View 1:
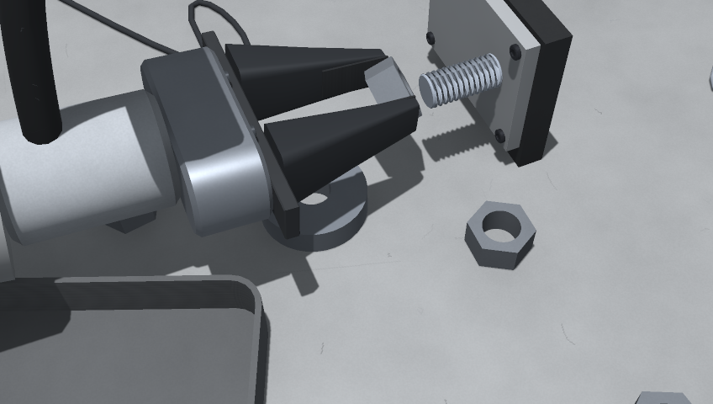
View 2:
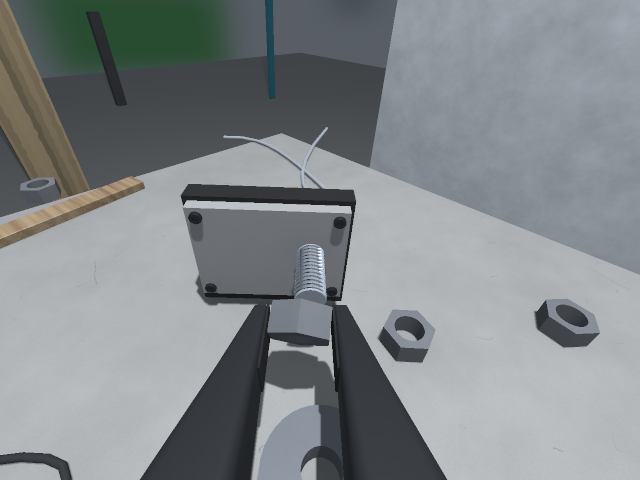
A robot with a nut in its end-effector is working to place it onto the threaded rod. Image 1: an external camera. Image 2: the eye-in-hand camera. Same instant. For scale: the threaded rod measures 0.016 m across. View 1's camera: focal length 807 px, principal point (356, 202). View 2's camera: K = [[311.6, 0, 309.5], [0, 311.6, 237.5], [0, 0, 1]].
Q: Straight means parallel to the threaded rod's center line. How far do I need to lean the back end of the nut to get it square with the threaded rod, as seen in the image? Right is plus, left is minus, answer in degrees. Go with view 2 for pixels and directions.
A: 6°
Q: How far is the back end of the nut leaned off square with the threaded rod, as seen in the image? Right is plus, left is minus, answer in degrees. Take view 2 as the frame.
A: -6°
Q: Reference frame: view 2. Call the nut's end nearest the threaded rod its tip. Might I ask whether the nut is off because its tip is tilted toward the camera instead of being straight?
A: Yes
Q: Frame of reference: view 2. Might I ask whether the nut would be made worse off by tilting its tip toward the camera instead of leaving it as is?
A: Yes
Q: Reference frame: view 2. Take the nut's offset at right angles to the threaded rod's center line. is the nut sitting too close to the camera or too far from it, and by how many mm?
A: too close to the camera, 3.8 mm
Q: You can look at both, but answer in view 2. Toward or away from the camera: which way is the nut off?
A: Toward the camera
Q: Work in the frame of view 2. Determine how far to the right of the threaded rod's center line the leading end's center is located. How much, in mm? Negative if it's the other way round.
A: -3.3
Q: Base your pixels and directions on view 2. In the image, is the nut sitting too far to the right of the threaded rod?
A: No
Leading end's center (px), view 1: (407, 85)
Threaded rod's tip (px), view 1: (425, 91)
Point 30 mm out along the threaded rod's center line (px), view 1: (362, 111)
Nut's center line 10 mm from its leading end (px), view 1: (386, 96)
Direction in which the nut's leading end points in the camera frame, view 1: [0.87, -0.46, -0.19]
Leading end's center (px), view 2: (303, 308)
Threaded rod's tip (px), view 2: (310, 300)
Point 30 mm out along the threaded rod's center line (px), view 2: (310, 359)
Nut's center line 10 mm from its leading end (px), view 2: (300, 330)
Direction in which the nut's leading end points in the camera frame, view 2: [0.12, -0.88, 0.46]
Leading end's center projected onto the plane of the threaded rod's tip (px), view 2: (303, 295)
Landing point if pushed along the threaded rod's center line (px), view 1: (422, 80)
